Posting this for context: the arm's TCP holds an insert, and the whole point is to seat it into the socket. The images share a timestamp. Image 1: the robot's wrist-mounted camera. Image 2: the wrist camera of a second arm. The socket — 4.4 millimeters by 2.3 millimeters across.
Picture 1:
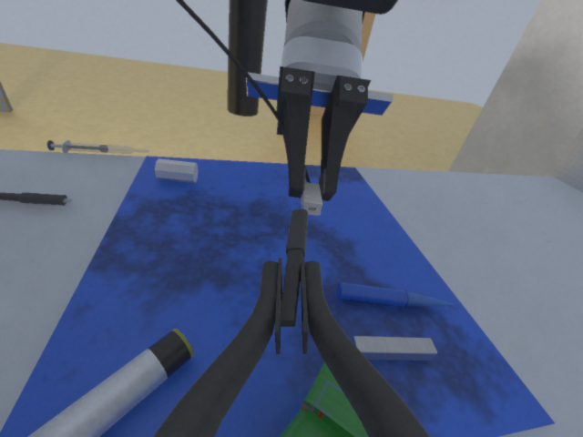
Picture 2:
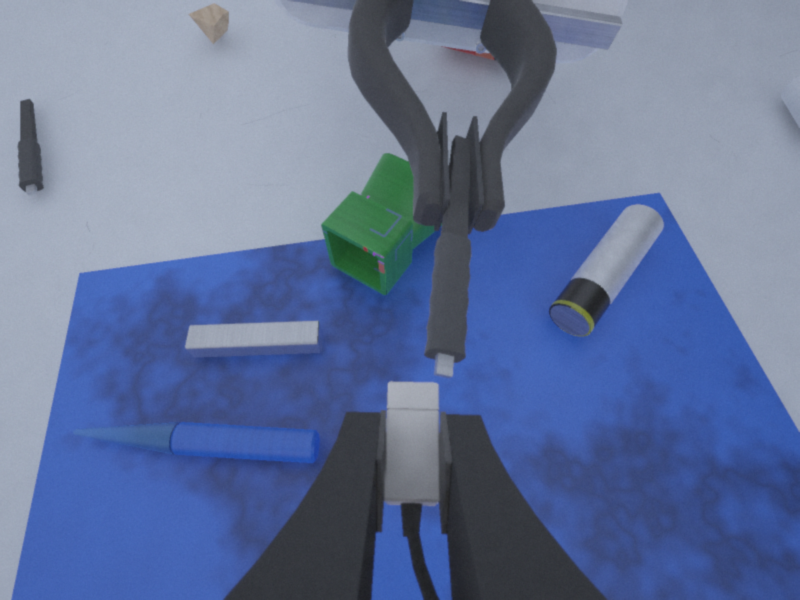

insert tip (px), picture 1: [300, 210]
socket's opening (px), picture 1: [312, 208]
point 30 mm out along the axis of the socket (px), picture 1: [315, 242]
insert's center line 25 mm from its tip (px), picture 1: [297, 237]
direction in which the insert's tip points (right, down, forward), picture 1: [0.09, -0.56, 0.83]
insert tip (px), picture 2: [443, 375]
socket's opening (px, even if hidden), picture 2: [412, 387]
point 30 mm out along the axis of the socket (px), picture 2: [414, 274]
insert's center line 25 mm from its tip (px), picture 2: [450, 281]
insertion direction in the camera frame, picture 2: [-0.02, 0.88, -0.48]
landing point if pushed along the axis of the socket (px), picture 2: [443, 388]
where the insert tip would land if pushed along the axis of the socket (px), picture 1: [300, 207]
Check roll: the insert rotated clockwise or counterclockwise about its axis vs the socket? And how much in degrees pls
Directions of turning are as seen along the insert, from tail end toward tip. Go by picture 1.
Hard to tell from this view: somewhere between 3.0° counterclockwise and 38.0° counterclockwise. I'd look again from closer, or from another side.
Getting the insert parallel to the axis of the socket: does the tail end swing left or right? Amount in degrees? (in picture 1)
5.0° right
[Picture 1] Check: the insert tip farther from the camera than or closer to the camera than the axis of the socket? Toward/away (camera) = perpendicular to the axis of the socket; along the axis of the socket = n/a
closer
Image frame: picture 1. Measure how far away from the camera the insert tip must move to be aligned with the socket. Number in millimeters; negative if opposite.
2
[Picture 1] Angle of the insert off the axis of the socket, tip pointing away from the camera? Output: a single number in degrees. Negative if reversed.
2.1
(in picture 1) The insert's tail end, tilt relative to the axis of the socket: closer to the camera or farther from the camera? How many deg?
2.1° closer
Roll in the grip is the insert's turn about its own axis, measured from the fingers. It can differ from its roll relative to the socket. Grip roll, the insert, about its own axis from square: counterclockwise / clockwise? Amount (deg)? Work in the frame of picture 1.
Can't tell exactly from this view: probably between 18.0° clockwise and 17.0° counterclockwise. I'd look again from closer, or from another side.
